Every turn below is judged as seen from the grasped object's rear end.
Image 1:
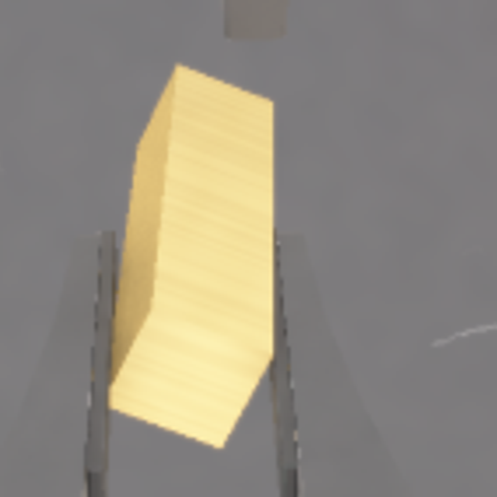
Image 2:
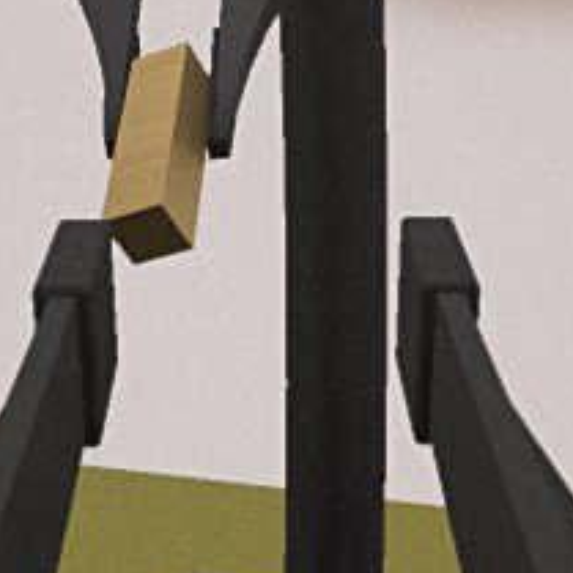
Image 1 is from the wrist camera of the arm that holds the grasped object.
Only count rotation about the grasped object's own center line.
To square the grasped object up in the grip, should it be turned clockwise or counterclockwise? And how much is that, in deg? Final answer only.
24° counterclockwise
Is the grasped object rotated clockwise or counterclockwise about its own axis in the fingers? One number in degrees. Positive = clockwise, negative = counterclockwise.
24
